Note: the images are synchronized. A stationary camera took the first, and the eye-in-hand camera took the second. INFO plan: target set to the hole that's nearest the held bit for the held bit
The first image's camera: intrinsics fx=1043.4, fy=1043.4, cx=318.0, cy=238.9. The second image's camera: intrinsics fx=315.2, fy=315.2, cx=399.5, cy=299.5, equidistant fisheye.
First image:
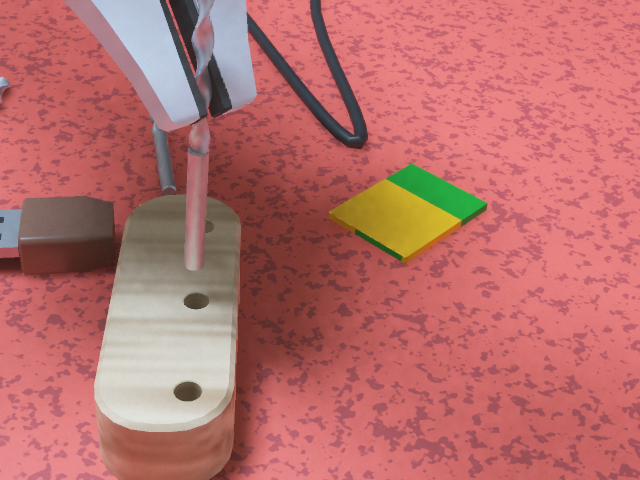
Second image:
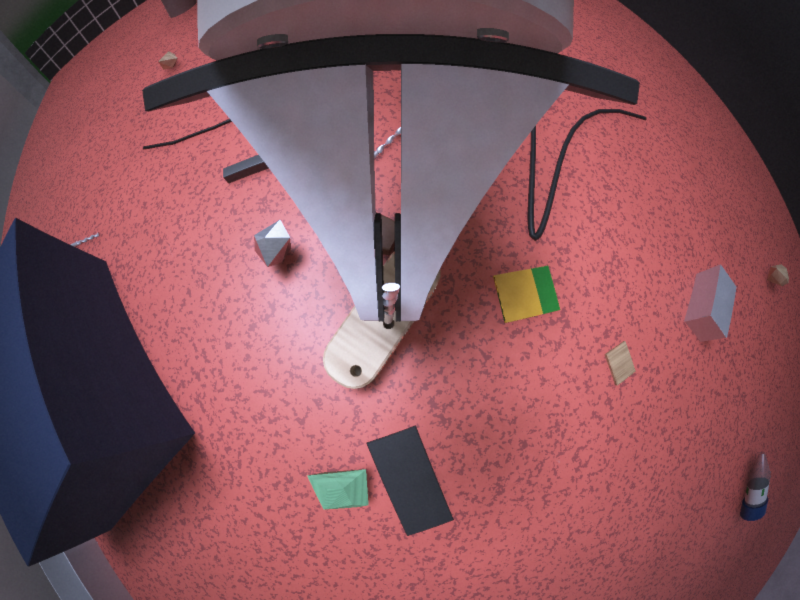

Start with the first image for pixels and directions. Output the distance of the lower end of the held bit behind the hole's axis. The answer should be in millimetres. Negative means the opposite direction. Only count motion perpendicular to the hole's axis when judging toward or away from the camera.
0.5
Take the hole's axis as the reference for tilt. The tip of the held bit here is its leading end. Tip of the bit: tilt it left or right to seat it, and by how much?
Right by 2.6°
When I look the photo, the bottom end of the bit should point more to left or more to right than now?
right
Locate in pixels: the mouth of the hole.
(196, 300)
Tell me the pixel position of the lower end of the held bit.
(193, 266)
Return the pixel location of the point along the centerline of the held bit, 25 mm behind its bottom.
(198, 153)
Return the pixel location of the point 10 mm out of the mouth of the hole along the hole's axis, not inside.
(195, 259)
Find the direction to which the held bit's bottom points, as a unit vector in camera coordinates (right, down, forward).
[-0.10, 0.79, 0.60]
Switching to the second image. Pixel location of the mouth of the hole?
(388, 323)
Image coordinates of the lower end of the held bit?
(387, 319)
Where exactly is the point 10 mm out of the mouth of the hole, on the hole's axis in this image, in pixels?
(388, 320)
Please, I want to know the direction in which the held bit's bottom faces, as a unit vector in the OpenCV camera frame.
[-0.05, 0.18, 0.98]
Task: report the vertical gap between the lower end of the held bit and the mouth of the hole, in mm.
8.1 mm
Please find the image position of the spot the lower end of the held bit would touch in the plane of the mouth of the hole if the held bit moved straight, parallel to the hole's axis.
(388, 322)
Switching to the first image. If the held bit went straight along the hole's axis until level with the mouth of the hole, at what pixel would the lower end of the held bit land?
(194, 298)
